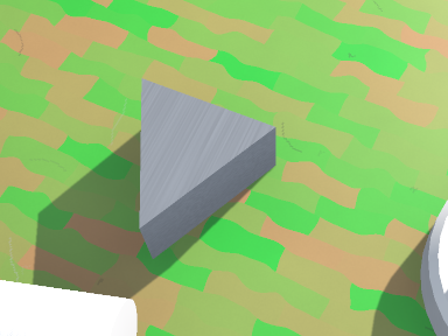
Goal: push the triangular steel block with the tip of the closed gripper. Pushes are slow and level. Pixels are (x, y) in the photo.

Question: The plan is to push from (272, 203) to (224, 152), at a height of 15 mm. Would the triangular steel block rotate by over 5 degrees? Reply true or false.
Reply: true
